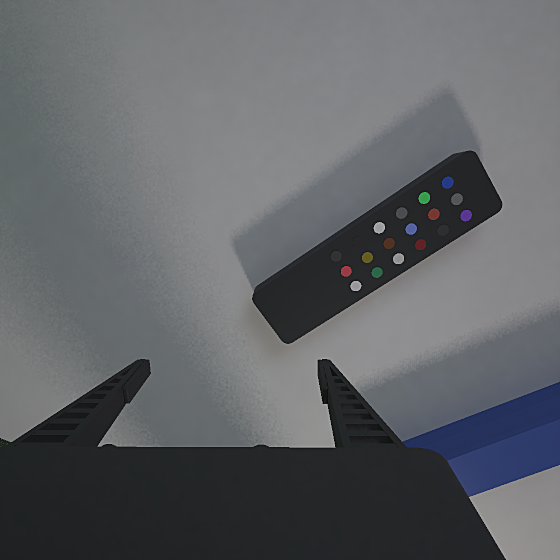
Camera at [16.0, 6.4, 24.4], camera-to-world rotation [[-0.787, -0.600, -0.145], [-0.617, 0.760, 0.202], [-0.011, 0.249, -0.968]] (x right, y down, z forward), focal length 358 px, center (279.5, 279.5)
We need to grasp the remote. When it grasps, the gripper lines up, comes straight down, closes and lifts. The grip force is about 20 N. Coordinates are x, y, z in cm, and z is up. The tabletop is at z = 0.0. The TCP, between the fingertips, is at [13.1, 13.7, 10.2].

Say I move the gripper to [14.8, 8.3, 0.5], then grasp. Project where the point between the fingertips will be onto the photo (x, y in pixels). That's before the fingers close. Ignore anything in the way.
[282, 222]

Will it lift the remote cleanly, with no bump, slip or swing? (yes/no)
no

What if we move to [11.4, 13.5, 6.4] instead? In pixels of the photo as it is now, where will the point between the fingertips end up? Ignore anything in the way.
[270, 346]

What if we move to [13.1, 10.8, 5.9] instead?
[276, 289]
